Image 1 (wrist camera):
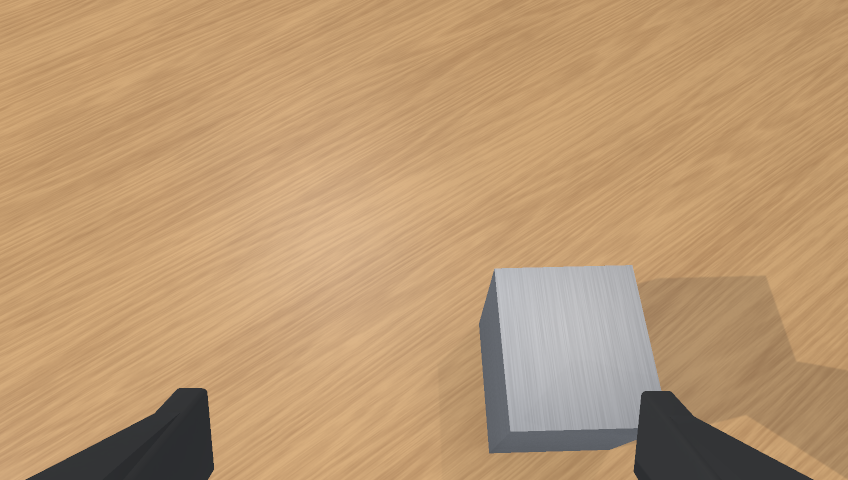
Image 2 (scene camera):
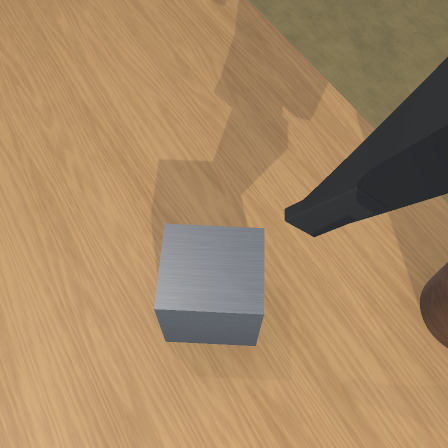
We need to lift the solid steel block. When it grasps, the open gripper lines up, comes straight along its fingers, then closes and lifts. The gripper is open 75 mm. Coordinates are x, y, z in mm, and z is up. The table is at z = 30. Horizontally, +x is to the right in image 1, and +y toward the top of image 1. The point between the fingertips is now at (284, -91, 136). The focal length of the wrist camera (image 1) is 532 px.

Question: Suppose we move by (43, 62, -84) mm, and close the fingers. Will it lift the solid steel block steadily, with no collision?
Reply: Yes.

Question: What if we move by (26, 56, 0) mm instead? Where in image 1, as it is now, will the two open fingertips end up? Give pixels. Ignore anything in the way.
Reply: (374, 167) and (706, 169)

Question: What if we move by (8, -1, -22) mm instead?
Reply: (284, 452) and (637, 454)
